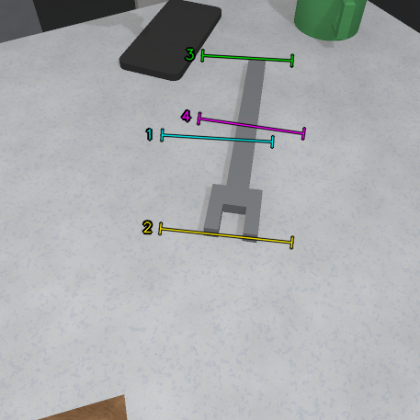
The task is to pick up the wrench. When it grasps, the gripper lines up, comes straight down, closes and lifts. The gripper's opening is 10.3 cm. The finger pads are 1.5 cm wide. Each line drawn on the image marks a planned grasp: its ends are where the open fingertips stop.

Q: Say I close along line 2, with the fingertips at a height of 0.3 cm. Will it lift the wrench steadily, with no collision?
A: No
